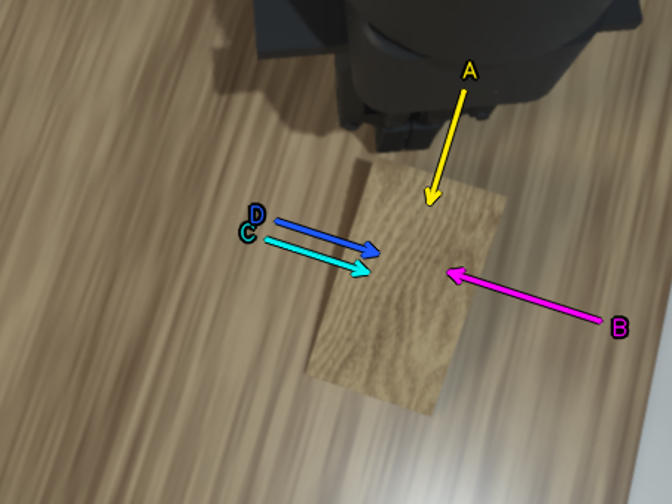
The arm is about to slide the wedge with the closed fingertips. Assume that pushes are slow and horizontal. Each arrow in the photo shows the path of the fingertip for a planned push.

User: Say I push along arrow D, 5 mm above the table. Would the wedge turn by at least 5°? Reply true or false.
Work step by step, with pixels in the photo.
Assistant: The push goes from (276, 221) to (376, 253).
In the photo, it goes mostly right.
The center of mass is at (410, 262).
The push's line passes through the center of mass.
Pushing right, through the center of mass, slides it with almost no turn.
Answer: false
